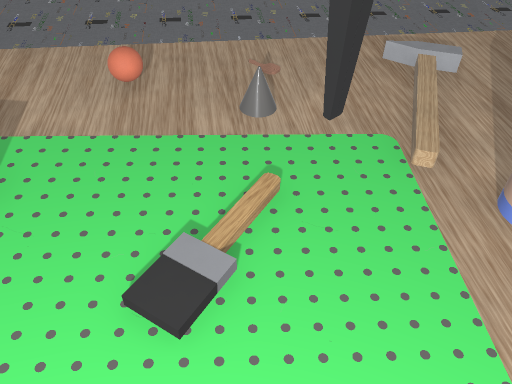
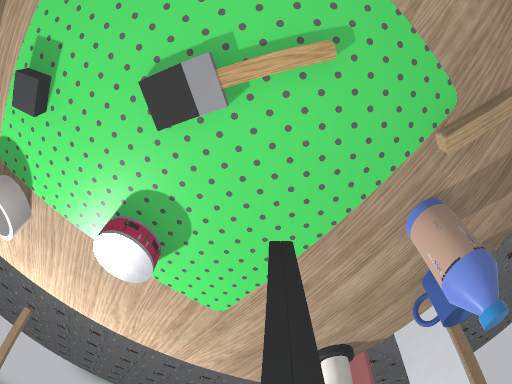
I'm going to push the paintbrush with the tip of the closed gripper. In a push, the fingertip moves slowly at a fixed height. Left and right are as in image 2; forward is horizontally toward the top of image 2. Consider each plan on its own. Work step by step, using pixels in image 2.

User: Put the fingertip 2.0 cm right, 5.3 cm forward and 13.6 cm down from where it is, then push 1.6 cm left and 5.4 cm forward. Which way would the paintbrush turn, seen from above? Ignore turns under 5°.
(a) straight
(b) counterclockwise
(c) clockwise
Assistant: Center of mass: (216, 80)
Path: (295, 90) to (277, 29)
Looking along the push, its line passes 6.3 cm right of the center of mass.
Pushing on the right turns it counterclockwise.
Answer: b

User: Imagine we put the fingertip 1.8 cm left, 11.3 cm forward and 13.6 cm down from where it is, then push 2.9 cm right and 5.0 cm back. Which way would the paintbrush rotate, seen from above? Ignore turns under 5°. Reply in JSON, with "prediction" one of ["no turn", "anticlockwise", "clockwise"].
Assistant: Center of mass: (216, 80)
Path: (251, 23) to (285, 79)
Looking along the push, its line passes 5.2 cm left of the center of mass.
Pushing on the left turns it clockwise.
Answer: {"prediction": "clockwise"}

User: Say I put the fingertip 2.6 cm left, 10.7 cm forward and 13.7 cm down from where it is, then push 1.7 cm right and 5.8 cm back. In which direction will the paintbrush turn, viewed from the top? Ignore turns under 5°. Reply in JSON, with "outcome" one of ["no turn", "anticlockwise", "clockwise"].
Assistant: Center of mass: (216, 80)
Path: (242, 29) to (262, 94)
Looking along the push, its line passes 3.5 cm left of the center of mass.
Pushing on the left turns it clockwise.
Answer: {"outcome": "clockwise"}
